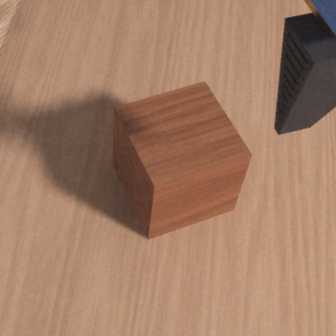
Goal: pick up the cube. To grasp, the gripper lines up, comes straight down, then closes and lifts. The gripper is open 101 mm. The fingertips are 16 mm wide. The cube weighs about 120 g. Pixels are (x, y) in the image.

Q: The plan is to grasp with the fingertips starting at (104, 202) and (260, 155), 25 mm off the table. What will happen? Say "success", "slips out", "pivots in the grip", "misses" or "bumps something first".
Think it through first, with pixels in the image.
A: Way in: clear.
The fingers overlap it by 33 mm from their tips.
Width at the pads: 58 mm
Once gripped, the pads press on it head-on.
Weight: about 120 g
Center of mass: (176, 160), 11 mm horizontally from the middle of where it's gripped
The pads can hold that.
Answer: success
